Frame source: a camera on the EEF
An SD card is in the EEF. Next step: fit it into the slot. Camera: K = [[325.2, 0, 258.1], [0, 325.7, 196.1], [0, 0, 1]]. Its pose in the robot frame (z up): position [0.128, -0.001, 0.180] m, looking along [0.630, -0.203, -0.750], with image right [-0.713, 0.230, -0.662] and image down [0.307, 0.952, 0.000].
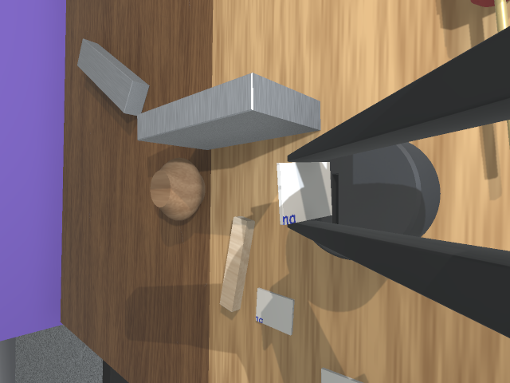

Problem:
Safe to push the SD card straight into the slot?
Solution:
Not yet. Swing the SD card's rear end 4.9 degrees up in the image and 6.4 degrees toward the camera, pivoting on its leading end. Shift the SD card 5 mm down in the image and 5 mm away from the camera. Then push it straight in.
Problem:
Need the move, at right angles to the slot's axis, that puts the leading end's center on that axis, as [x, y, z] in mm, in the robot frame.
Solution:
[6.0, 3.3, 0.0]
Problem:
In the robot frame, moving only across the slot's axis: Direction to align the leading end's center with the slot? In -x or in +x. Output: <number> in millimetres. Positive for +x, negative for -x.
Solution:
6
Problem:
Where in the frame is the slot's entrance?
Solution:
(335,199)
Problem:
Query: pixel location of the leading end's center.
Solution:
(329,188)
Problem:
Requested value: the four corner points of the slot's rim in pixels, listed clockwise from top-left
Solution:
(332,174), (338,173), (338,225), (332,224)
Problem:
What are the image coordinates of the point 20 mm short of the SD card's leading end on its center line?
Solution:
(300,191)
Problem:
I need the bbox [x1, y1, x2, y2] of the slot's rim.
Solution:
[332, 173, 338, 225]
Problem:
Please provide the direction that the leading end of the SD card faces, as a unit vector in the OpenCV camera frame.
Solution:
[0.74, -0.08, 0.67]
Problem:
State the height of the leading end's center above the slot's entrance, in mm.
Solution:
14 mm
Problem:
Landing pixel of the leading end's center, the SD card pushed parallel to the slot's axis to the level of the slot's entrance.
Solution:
(343,189)
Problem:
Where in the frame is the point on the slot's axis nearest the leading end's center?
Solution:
(320,199)
